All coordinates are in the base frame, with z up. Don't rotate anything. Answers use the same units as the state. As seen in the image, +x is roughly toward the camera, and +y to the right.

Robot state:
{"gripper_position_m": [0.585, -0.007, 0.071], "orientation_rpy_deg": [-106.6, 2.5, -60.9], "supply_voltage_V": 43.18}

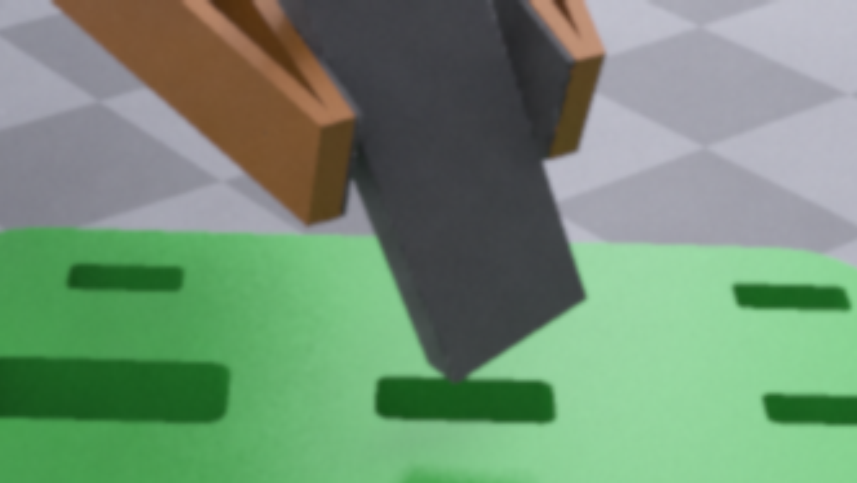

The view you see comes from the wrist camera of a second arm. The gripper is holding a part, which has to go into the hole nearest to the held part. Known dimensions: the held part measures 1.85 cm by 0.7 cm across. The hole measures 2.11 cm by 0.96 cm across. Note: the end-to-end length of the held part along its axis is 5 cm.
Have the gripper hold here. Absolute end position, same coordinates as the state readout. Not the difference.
[0.585, -0.007, 0.071]
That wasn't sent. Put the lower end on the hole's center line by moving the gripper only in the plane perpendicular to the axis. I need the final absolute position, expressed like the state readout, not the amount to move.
[0.584, -0.011, 0.071]
